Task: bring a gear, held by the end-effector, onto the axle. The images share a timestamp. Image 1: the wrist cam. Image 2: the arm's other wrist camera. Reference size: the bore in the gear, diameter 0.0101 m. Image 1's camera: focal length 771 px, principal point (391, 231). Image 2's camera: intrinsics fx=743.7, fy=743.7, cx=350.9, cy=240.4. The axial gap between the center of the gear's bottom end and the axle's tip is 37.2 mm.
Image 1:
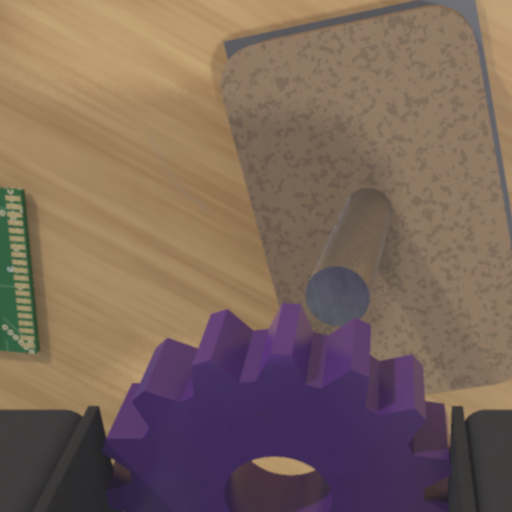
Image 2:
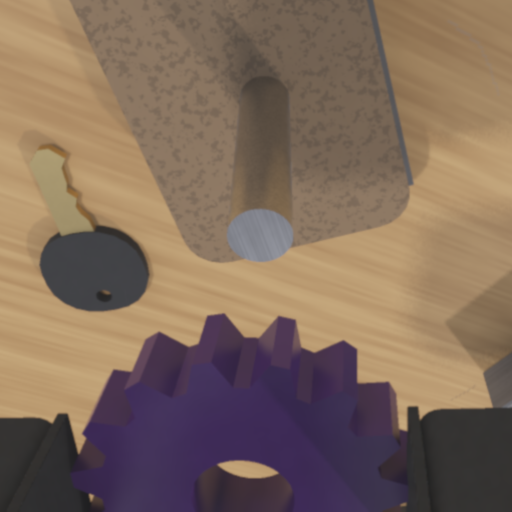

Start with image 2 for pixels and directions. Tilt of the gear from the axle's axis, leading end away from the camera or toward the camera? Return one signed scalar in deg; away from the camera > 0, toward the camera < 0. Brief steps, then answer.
If it were straight, the gear would be seen about 52° from end-on
It's seen about 43° from end-on
Its tail end leans 52 - 43 = 9° toward the camera, so its leading end points away from the camera
Answer: +9

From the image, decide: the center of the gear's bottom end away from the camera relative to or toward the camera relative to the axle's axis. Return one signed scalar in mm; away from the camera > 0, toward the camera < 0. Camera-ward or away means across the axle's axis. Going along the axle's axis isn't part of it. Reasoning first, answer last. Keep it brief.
Image 2: leading end at (252, 443), axle at (260, 236)
Image 1: leading end at (288, 438), axle at (337, 296)
Let g be the gap along the axis, d the offset away from image 2's camera, and s the offset to the right in image 2
s ≈ -0.1 mm
In image 2 it looks 22.1 mm out along the axis: 0.59 g + 0.8 d = 22.1
In image 1 it looks 15.4 mm out along the axis: 0.41 g - 0.89 d + 0.19 s = 15.4
Solving: g = 37.5 mm, d = 0.0 mm
Answer: 0.0

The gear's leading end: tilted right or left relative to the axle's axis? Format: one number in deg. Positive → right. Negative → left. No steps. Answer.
+5
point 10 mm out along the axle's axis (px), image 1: (327, 325)
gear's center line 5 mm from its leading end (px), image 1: (281, 474)
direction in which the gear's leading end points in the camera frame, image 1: [0.00, -0.46, 0.89]
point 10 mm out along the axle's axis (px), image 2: (258, 279)
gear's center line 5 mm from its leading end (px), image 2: (246, 477)
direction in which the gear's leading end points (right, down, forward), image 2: [0.00, -0.46, 0.89]
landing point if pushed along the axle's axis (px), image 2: (259, 235)
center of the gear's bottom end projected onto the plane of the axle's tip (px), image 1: (338, 297)

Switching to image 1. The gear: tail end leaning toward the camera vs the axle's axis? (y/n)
no
